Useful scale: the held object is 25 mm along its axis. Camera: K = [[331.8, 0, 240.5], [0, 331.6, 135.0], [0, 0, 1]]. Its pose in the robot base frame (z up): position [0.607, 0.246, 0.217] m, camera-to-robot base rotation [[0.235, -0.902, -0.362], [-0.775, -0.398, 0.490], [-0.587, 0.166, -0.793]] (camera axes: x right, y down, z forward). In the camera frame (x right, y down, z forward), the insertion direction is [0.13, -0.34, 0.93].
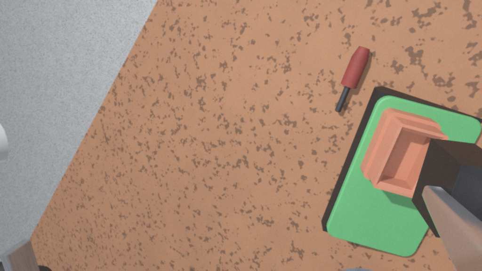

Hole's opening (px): (409, 162)
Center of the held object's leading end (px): (441, 173)
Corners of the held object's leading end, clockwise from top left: (430, 137), (474, 143), (451, 206), (411, 200)
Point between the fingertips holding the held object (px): (463, 195)
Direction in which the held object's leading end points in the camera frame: [0.13, -0.34, 0.93]
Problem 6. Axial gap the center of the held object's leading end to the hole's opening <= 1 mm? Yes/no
No
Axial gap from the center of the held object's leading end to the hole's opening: 28.4 mm
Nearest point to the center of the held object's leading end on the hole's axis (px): (432, 191)
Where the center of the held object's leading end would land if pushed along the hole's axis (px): (415, 146)
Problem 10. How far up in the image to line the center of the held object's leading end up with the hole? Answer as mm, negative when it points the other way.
-8.5
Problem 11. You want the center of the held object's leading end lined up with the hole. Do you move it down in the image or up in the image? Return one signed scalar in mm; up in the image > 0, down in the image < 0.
-8.5
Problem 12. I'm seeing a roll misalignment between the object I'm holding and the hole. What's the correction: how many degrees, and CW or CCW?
9° CW
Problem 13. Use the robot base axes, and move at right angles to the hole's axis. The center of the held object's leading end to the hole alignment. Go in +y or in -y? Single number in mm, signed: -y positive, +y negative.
0.4
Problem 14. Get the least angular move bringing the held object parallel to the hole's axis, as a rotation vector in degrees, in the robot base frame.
[0, 0, 0]
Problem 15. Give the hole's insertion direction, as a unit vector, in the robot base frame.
[0.00, 0.49, -0.87]
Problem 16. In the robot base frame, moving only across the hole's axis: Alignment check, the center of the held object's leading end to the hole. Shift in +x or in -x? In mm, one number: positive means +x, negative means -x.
-8.7
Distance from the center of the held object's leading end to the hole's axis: 8.7 mm
